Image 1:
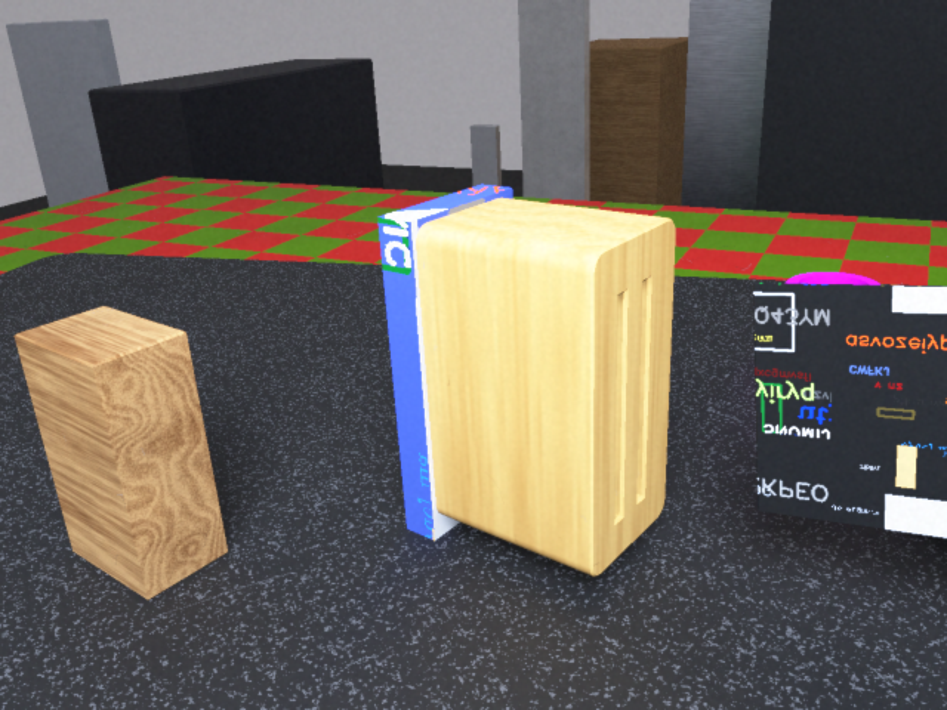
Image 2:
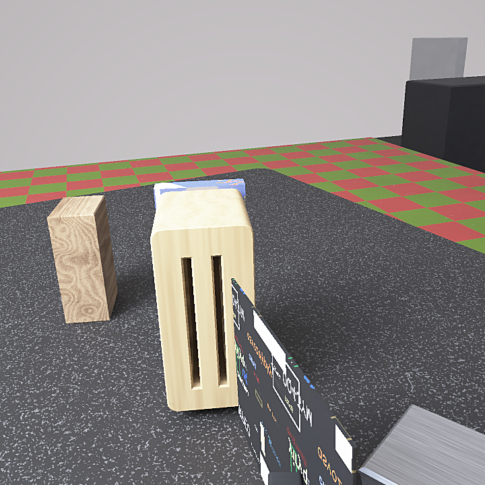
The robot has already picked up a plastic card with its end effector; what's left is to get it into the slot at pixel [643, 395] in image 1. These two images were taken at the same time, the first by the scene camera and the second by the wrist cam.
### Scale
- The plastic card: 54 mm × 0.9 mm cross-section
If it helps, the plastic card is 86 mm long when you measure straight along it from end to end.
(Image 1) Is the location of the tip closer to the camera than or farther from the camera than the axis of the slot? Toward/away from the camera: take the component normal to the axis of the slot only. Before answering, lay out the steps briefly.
Image 1: tip at (755, 402), slot at (643, 395)
Image 2: tip at (236, 353), slot at (220, 324)
Let g be the gap along the axis, d the offset away from image 1's camera, and s the offset downward in image 1
s ≈ -4.7 mm
In image 1 it looks 23.5 mm out along the axis: 0.91 g + 0.42 d + 0.01 s = 23.5
In image 2 it looks 4.3 mm across the axis (right is positive): 0.87 d - 0.5 s = 4.3
Solving: g = 24.8 mm, d = 2.2 mm
So: Farther

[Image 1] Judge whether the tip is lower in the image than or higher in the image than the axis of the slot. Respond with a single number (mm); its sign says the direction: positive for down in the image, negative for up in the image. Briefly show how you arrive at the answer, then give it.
Tip at (755, 402), slot at (643, 395)
Gap along the axis ≈ 24.9 mm
Pushed straight in, it lands at (652, 377)
Its miss has a component of 20.2 px up in the image
Scale that way ≈ 4.27 px/mm
Offset = 20.2 / 4.27 = 4.7 mm
So: -4.7

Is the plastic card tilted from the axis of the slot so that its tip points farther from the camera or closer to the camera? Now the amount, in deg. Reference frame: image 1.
Closer, 6 degrees

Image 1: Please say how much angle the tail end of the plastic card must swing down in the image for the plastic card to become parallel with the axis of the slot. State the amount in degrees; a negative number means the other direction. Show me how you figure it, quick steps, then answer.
Tip at (755, 402)
30 mm back along its center line: (908, 414)
If it were straight, that would be at (903, 437)
The difference has a component of 24.2 px up in the image
At about 5.0 px/mm, that's 24.2 / 5.0 = 4.8 mm
Its tail end leans asin(4.8 / 30) = 9° that way, so its tip points down in the image
So: 9
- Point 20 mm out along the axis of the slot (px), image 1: (725, 416)
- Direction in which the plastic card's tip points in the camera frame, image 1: [-0.87, -0.06, 0.49]
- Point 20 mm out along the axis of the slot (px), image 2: (223, 354)
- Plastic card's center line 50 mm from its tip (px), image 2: (286, 448)
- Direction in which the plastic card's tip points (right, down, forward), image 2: [-0.26, -0.26, 0.93]
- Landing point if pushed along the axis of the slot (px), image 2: (231, 316)
